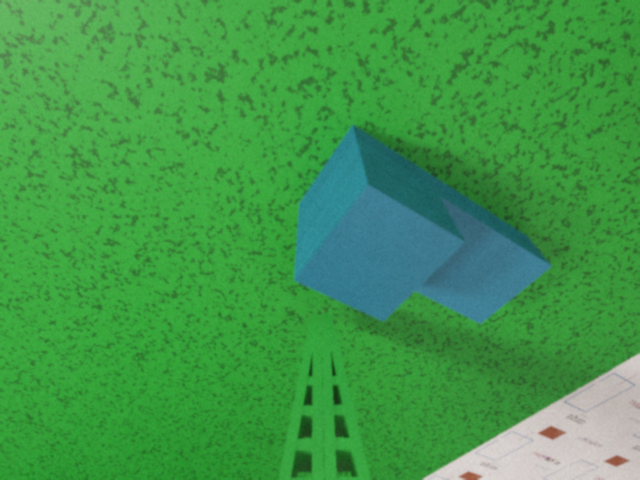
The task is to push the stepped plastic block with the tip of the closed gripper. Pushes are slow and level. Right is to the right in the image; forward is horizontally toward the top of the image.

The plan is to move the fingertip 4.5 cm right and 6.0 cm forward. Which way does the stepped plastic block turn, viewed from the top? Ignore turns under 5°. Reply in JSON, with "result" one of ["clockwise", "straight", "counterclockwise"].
{"result": "counterclockwise"}

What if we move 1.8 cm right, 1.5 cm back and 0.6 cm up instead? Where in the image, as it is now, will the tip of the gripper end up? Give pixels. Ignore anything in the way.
(367, 362)
